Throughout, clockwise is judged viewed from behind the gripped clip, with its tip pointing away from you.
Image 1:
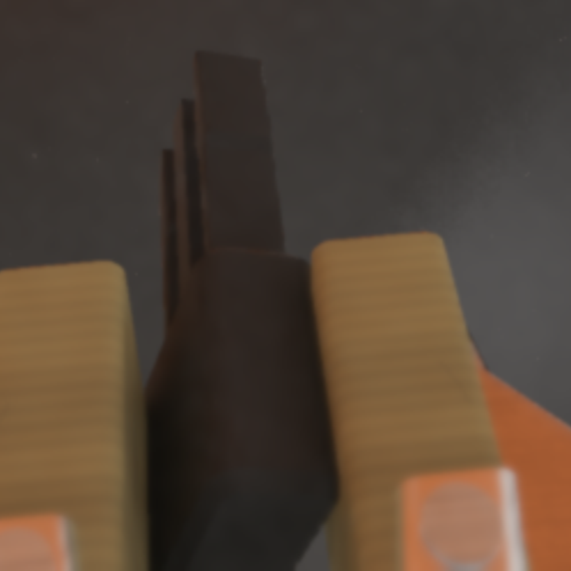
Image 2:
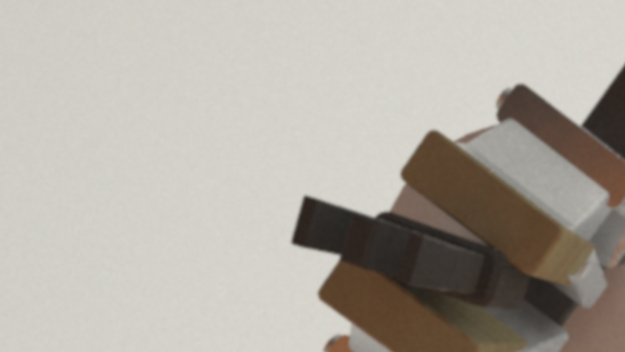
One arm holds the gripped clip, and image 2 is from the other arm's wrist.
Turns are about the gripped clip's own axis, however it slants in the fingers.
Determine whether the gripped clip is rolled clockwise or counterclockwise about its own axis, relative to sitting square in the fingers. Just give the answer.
clockwise

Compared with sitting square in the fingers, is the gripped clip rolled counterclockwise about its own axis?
no

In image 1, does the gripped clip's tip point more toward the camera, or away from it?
away
